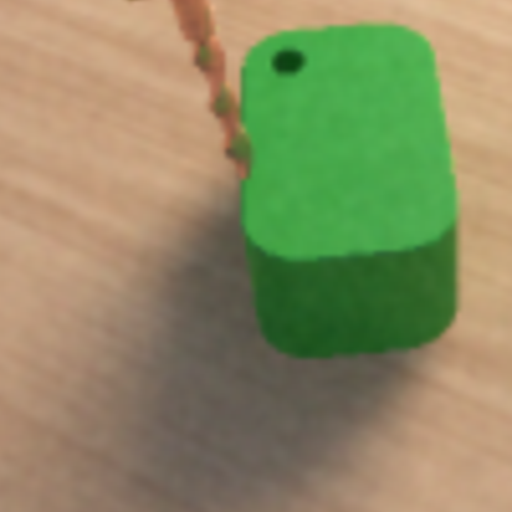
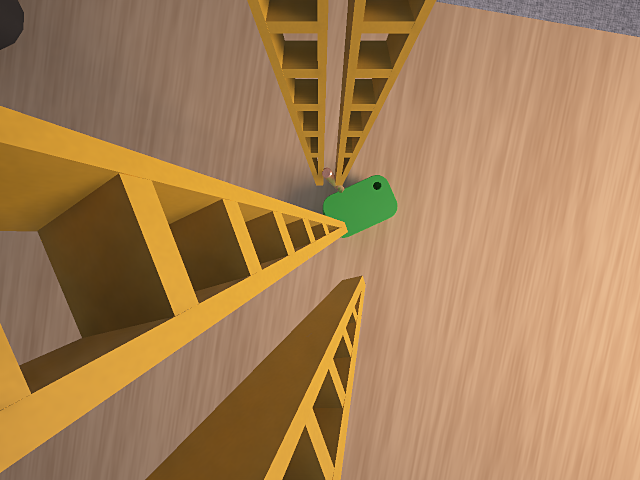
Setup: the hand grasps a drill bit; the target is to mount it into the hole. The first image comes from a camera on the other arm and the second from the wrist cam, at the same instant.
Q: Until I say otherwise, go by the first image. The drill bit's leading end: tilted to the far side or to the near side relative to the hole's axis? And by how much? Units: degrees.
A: Far side, 10.7 degrees
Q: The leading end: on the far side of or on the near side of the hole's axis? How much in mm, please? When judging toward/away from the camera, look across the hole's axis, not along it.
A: Near side, 29.8 mm
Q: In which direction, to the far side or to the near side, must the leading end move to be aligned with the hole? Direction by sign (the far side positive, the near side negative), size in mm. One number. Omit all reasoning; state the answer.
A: +29.8
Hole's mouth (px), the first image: [287, 61]
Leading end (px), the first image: [242, 167]
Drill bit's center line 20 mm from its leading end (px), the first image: [224, 110]
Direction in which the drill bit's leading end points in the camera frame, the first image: [0.06, 0.62, 0.78]
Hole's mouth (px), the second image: [377, 185]
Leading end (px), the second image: [341, 190]
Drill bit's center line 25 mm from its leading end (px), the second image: [338, 186]
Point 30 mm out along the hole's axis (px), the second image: [386, 178]
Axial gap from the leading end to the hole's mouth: 1.7 mm
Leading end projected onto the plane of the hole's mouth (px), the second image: [341, 190]
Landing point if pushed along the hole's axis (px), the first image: [243, 173]
